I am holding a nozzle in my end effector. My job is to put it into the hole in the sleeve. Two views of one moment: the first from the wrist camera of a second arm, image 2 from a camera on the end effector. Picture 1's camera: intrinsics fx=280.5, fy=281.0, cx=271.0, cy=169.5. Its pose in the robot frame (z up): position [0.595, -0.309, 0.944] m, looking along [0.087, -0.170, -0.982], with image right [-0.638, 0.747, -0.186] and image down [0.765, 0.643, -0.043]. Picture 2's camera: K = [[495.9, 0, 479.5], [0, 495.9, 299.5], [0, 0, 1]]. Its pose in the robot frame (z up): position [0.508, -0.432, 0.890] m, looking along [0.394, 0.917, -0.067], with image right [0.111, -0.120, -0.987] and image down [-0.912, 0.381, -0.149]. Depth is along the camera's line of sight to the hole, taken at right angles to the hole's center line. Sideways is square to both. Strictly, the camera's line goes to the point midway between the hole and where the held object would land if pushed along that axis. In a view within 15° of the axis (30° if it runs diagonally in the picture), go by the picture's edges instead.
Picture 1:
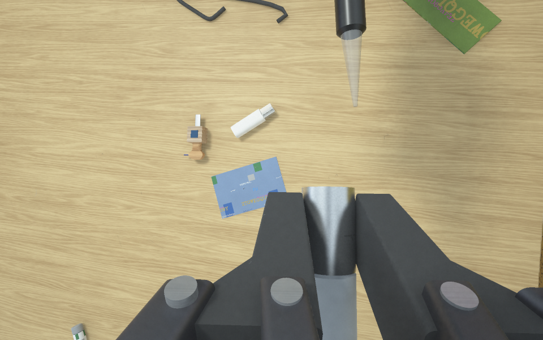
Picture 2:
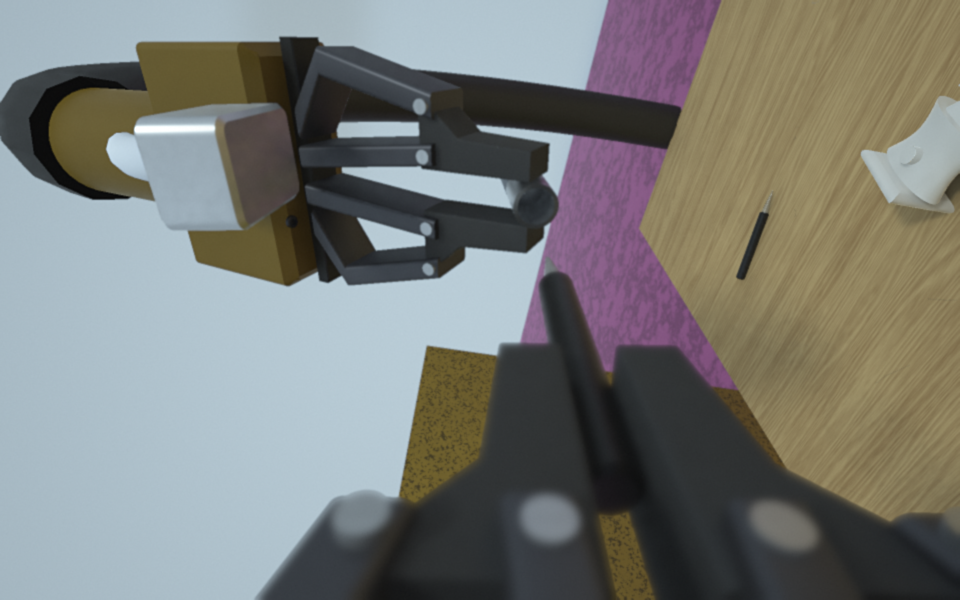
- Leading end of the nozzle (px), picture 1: x=355, y=106
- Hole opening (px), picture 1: x=327, y=187
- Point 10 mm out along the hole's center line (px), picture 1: x=327, y=150
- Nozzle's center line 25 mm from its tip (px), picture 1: x=350, y=16
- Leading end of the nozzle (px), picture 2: x=547, y=258
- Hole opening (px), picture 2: x=536, y=206
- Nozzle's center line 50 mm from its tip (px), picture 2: x=572, y=349
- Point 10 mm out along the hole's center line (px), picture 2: x=541, y=216
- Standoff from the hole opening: 22.5 mm
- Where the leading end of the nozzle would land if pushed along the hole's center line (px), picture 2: x=534, y=230
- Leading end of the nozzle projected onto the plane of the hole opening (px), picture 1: x=356, y=188
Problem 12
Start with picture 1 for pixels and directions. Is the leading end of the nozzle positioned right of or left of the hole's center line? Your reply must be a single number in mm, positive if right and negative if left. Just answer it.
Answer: 7.5
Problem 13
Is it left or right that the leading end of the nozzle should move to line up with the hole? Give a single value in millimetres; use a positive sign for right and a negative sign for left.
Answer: -7.5
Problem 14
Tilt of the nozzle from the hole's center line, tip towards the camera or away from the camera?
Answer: Away
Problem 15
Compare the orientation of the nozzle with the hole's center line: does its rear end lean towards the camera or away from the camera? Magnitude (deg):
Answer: Towards, 6 degrees
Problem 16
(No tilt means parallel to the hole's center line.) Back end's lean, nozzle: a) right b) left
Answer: b
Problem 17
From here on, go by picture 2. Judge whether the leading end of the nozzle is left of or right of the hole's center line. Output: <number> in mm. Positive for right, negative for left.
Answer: -3.6
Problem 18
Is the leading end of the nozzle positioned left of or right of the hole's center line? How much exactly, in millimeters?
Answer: Left, 3.6 mm
